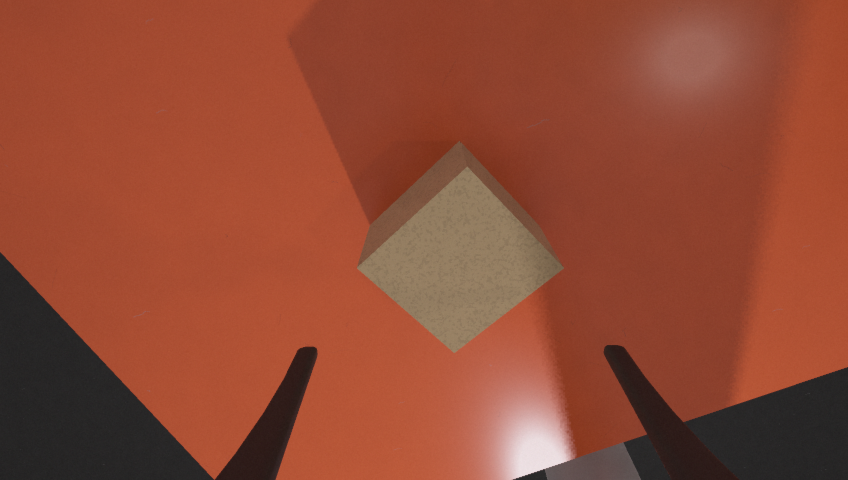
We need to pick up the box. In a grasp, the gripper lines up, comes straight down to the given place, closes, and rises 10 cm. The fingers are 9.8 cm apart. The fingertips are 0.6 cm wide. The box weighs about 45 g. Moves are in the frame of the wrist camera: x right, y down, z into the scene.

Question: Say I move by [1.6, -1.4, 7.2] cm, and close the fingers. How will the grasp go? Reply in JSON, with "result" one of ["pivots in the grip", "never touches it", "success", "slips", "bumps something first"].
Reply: {"result": "slips"}

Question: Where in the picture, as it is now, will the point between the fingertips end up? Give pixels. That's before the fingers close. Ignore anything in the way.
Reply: [481, 287]
